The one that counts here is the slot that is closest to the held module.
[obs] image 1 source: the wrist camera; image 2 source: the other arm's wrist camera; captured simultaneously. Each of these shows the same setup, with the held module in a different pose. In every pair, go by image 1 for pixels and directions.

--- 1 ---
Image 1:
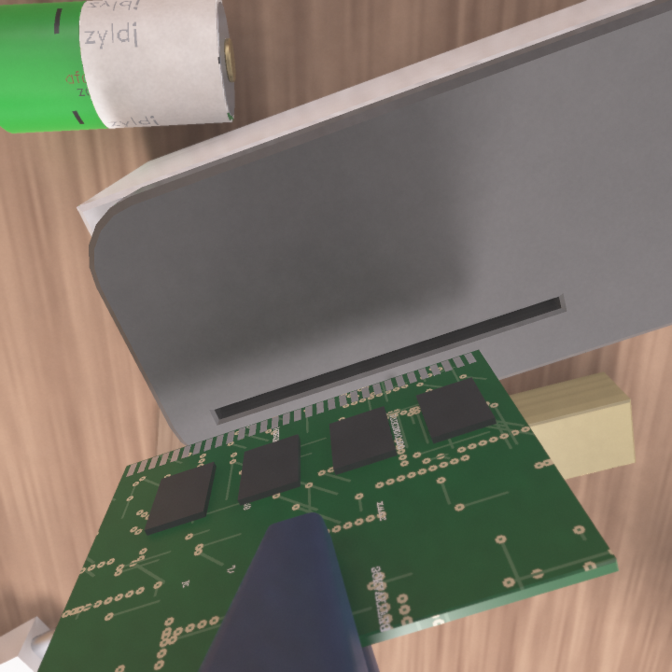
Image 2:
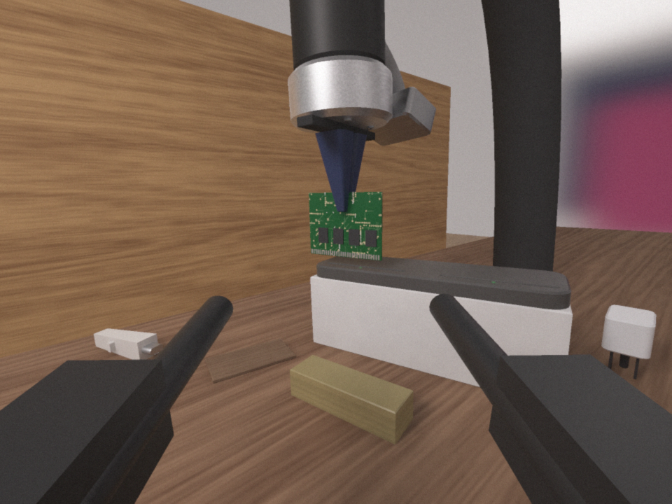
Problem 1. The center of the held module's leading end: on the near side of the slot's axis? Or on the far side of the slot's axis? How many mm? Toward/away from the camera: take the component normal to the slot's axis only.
4.3 mm to the far side
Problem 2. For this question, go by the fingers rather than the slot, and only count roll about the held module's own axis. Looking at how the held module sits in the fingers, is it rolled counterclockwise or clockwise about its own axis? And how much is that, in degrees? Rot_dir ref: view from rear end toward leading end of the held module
0 degrees
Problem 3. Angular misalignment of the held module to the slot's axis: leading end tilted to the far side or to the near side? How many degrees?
1 degree to the far side
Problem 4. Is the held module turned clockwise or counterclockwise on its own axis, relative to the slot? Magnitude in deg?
0 degrees
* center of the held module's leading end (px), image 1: (300, 412)
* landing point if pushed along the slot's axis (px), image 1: (300, 393)

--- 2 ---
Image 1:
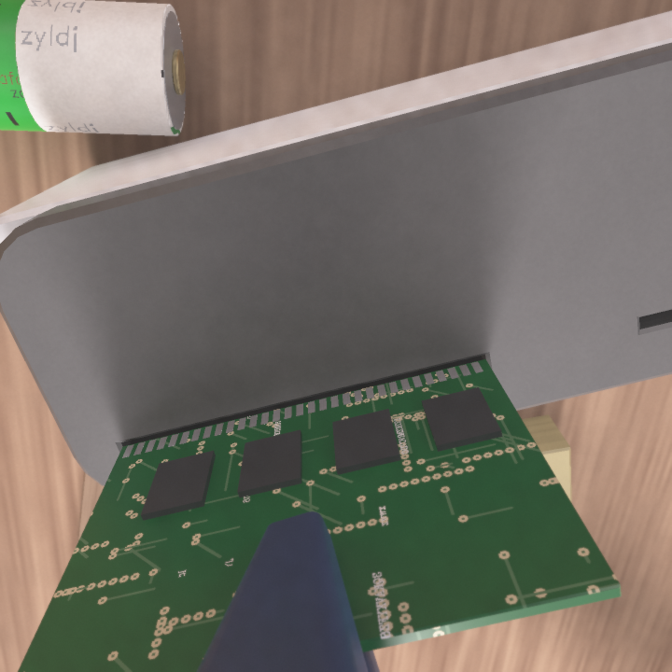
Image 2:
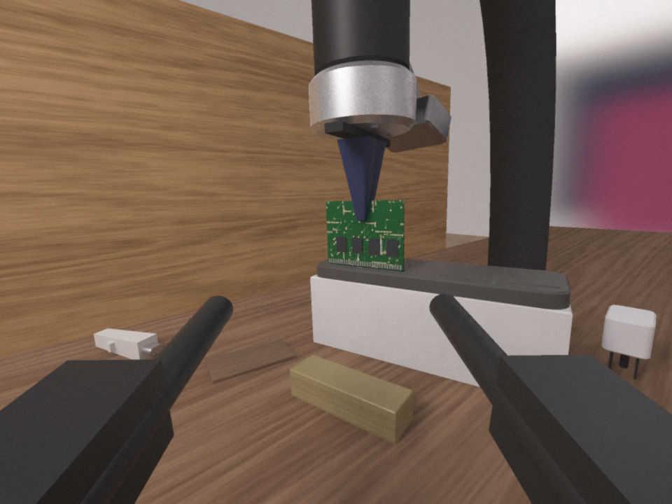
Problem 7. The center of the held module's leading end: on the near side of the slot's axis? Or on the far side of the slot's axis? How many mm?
0.0 mm
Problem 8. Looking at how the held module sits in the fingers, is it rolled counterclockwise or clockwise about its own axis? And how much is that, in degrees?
5 degrees clockwise
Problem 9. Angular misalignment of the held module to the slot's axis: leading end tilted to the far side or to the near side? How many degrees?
0 degrees
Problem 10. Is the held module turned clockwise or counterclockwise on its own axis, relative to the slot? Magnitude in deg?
0 degrees
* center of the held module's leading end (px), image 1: (302, 407)
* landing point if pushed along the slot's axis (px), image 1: (302, 406)

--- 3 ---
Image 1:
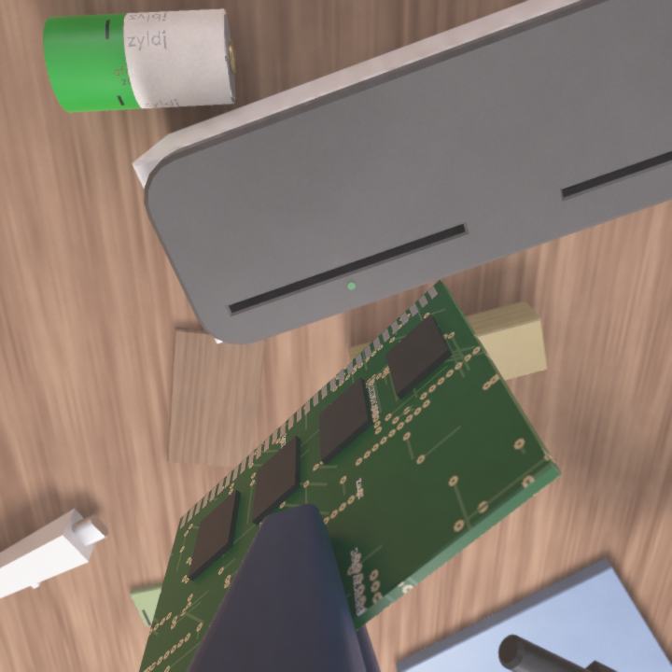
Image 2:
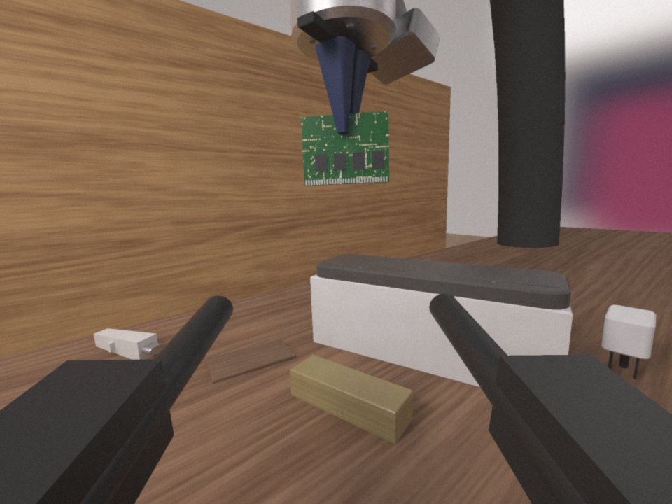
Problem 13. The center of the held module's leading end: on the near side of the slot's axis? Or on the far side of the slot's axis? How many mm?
1.7 mm to the far side
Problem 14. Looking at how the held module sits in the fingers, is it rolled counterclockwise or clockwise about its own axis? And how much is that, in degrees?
26 degrees counterclockwise
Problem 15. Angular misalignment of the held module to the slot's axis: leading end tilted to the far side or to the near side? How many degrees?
1 degree to the far side
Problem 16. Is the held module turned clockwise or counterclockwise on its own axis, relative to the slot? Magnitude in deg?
26 degrees counterclockwise
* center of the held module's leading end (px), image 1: (303, 410)
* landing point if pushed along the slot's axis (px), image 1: (296, 284)

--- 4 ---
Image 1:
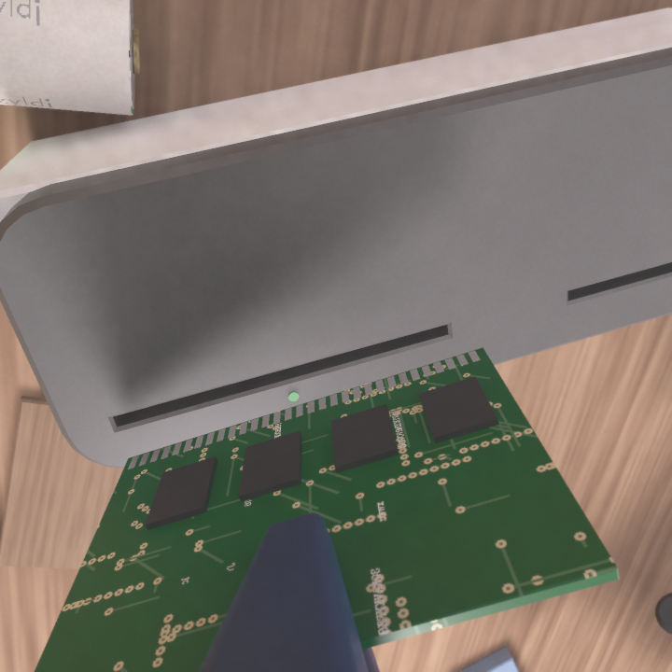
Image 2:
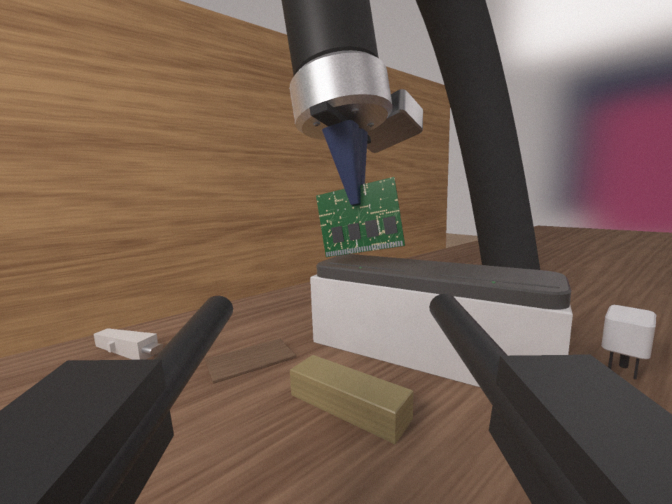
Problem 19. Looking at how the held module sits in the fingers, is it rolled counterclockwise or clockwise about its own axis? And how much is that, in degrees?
1 degree clockwise
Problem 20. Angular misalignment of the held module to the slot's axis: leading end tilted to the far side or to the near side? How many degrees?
6 degrees to the far side
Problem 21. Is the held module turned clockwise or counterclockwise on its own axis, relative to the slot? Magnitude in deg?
8 degrees counterclockwise
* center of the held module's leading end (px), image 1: (302, 407)
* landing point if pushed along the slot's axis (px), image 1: (290, 375)

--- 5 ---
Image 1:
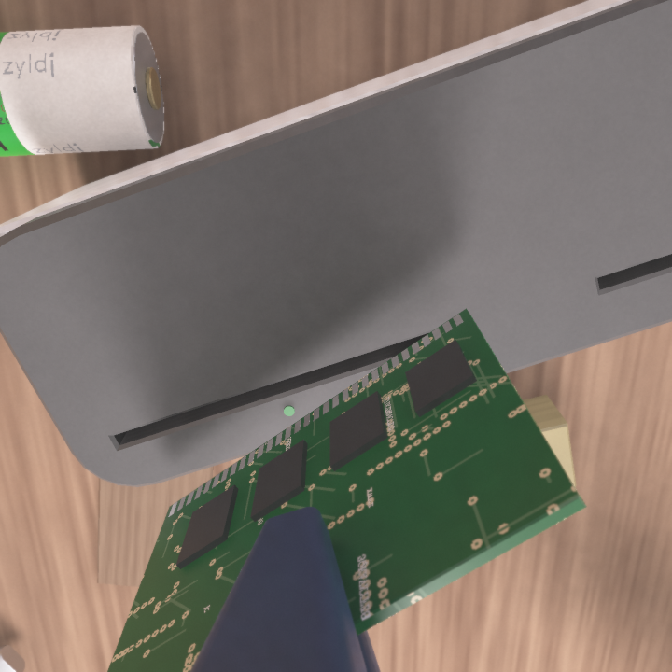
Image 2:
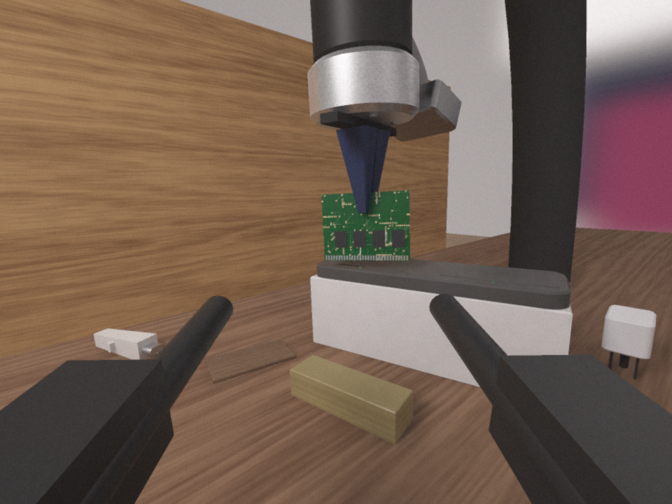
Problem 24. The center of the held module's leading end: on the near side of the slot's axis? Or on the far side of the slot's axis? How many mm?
1.9 mm to the far side
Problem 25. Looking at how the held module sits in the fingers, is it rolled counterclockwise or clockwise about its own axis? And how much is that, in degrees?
18 degrees counterclockwise
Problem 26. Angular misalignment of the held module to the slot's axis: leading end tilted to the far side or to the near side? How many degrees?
0 degrees
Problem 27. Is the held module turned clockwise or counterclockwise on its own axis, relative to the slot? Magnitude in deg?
18 degrees counterclockwise
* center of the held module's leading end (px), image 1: (311, 416)
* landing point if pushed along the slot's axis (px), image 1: (311, 400)
